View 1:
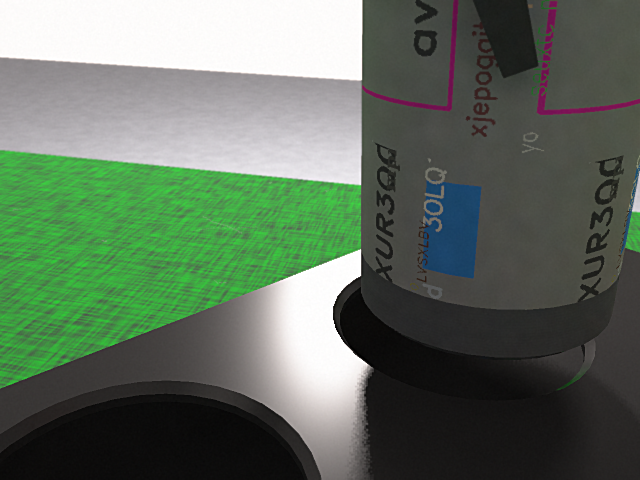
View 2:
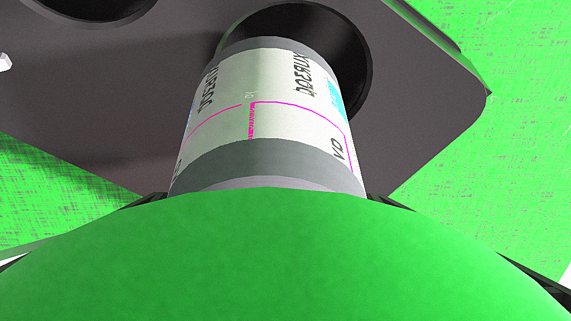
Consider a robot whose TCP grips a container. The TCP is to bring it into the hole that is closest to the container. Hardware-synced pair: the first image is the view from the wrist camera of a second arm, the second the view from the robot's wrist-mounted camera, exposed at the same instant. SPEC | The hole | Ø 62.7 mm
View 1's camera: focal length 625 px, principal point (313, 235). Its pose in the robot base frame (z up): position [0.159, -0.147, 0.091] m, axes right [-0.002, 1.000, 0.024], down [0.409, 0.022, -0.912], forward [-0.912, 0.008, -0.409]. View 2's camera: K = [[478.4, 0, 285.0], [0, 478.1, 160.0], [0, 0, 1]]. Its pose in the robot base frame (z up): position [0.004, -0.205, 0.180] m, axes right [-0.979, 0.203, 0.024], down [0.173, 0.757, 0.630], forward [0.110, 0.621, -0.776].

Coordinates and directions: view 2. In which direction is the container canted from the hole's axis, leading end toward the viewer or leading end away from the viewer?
Away

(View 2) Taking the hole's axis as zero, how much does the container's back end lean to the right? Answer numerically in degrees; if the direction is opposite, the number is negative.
0

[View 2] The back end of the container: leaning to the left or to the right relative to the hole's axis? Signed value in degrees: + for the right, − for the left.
0

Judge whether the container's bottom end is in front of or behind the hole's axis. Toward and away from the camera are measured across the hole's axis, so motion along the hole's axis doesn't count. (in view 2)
Behind
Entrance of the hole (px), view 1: (459, 318)
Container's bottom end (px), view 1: (480, 295)
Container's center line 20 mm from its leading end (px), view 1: (487, 218)
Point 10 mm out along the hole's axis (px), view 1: (463, 284)
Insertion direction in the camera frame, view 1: [-0.02, 0.91, 0.41]
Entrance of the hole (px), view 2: (292, 79)
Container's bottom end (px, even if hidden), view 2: (268, 102)
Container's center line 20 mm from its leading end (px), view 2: (268, 129)
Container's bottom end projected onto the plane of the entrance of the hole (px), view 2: (268, 86)
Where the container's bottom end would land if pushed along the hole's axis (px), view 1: (473, 340)

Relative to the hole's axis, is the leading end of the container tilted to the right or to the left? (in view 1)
Right

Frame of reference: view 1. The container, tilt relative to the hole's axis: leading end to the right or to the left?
Right
